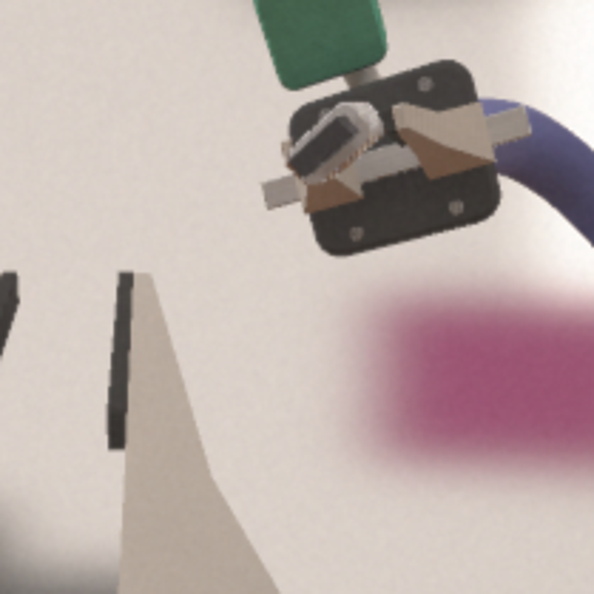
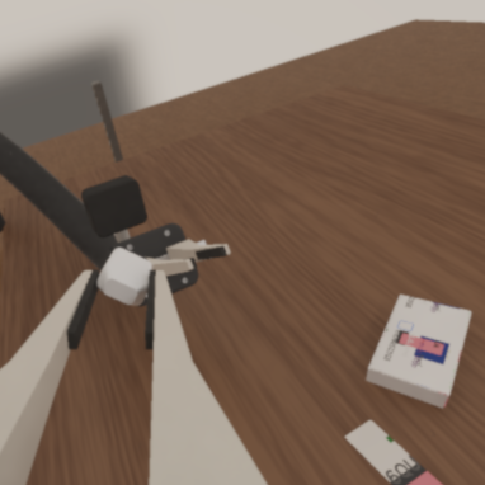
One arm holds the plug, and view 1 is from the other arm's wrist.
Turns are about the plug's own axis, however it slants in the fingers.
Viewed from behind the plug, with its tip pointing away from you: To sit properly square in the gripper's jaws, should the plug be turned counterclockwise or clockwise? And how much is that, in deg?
Counterclockwise, 25.8°

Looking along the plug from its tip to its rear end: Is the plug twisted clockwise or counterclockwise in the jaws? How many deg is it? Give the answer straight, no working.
Counterclockwise, 25.8°

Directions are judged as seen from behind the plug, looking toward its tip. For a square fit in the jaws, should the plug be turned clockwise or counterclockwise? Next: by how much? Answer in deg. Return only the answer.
Counterclockwise, 25.8°

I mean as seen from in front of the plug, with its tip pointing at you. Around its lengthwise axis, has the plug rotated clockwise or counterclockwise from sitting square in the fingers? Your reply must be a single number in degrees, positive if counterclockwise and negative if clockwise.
25.8
